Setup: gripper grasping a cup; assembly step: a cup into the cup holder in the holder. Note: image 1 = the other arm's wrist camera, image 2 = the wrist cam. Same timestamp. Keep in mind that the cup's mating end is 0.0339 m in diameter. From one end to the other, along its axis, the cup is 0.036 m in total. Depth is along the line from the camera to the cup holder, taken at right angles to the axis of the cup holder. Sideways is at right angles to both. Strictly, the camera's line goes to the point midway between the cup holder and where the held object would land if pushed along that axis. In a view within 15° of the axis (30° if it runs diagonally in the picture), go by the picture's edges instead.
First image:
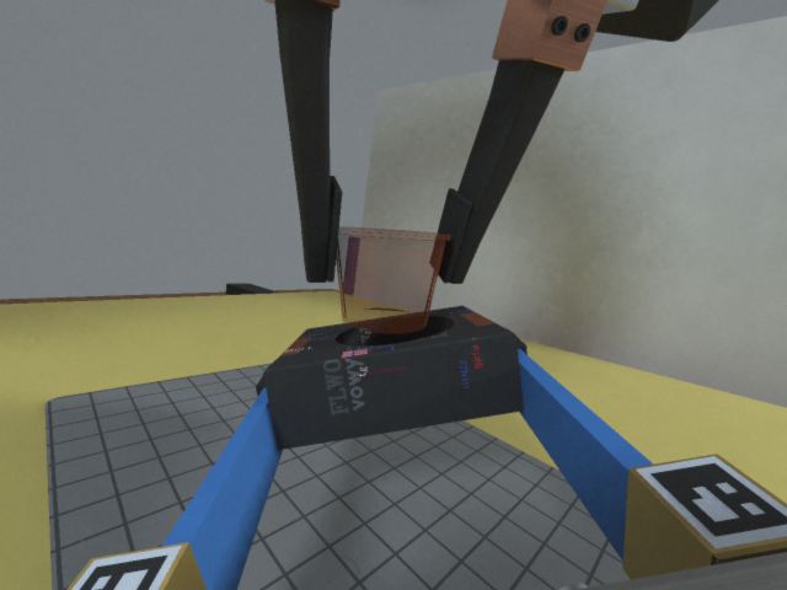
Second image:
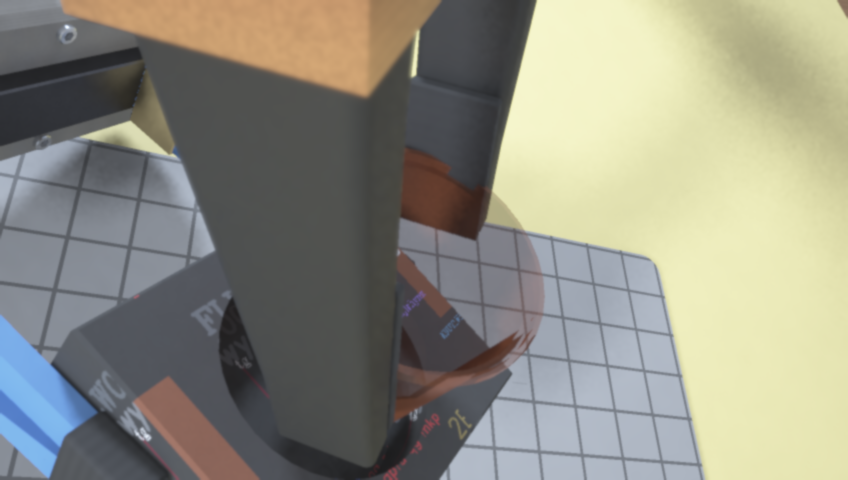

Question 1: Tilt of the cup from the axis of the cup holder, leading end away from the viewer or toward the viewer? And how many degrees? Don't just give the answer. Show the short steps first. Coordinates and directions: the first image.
If it were straight, the cup would be seen about 80° from end-on
It's seen about 74° from end-on
Its back end leans 80 - 74 = 6° toward the viewer, so its leading end points away from the viewer
=> Away, 6°
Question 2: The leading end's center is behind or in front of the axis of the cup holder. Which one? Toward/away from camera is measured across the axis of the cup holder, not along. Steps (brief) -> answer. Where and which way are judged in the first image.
The first image: leading end at (384, 320), cup holder at (394, 328)
The second image: leading end at (353, 348), cup holder at (331, 363)
Let g be the gap along the axis, d the offset away from the first image's camera, and s the offset to the right in the first image
s ≈ -3.5 mm
In the first image it looks 4.0 mm out along the axis: 0.98 g + 0.2 d = 4.0
In the second image it looks 0.7 mm across the axis (down is positive): 1.0 d - 0.01 s = 0.7
Solving: g = 3.9 mm, d = 0.7 mm
=> Behind
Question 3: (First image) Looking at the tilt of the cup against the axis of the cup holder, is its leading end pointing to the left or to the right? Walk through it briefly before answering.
Leading end at (384, 320)
30 mm back along its center line: (389, 245)
If it were straight, that would be at (373, 246)
The difference has a component of 15.4 px to the right
At about 2.56 px/mm, that's 15.4 / 2.56 = 6.0 mm
Its back end leans asin(6.0 / 30) = 12° that way, so its leading end points to the left
=> Left
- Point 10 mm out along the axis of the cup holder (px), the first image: (391, 304)
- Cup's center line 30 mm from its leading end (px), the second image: (410, 271)
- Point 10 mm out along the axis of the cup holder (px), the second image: (357, 339)
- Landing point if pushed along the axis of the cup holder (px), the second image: (343, 357)
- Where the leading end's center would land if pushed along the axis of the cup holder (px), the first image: (386, 329)
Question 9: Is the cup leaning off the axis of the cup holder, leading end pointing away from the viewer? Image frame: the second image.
Yes
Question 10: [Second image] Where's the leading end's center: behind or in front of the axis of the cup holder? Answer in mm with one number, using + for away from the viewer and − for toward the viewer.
3.5
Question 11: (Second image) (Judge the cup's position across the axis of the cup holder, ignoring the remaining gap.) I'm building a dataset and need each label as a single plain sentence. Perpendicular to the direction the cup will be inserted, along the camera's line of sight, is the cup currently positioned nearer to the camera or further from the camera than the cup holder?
It is positioned further from the camera.
